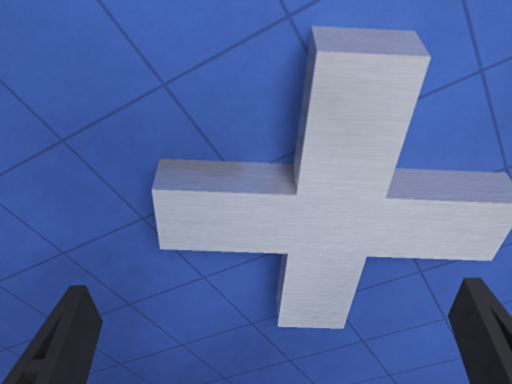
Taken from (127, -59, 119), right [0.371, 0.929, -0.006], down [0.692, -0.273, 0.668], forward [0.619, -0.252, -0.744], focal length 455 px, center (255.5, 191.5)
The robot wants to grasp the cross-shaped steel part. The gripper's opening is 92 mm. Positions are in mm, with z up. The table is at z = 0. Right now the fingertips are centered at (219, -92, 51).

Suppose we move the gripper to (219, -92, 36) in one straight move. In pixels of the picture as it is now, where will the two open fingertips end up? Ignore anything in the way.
(109, 258) and (437, 251)

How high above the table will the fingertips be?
36 mm

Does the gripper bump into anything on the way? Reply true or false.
false
